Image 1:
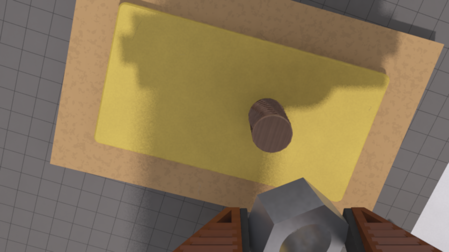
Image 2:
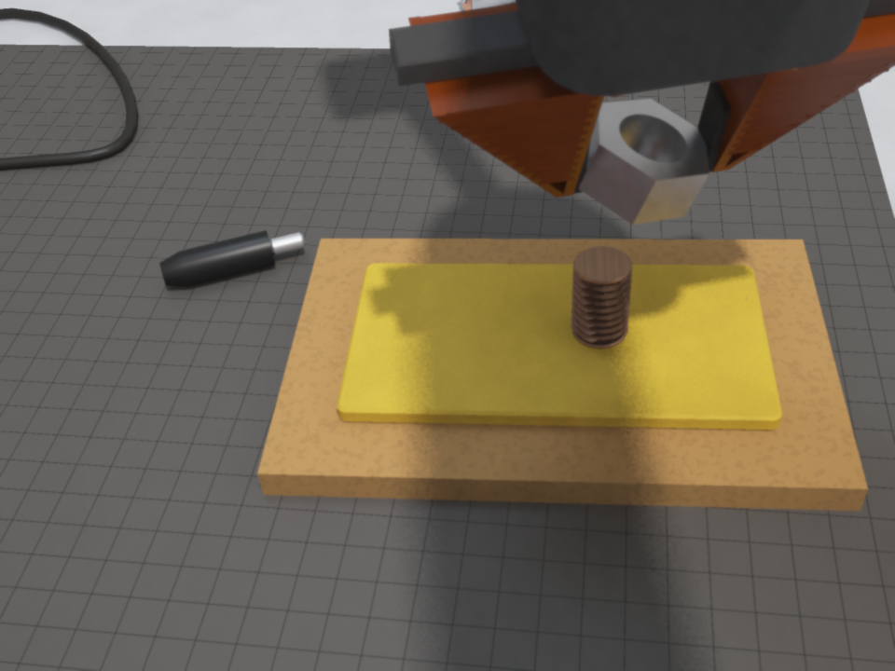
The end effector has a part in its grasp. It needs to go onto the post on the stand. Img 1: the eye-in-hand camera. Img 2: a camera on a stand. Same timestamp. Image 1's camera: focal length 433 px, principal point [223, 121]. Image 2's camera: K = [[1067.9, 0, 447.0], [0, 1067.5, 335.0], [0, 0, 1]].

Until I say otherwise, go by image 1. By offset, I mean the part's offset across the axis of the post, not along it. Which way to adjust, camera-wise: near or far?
Near.

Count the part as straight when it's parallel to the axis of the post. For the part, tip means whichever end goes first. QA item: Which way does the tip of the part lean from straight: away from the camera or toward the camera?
The tip leans 14.1° toward the camera.

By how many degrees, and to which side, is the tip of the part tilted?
12.8° to the left

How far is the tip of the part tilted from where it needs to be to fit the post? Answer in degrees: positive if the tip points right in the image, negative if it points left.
-12.8°

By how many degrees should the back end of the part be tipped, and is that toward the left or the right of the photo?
12.8°, toward the left.
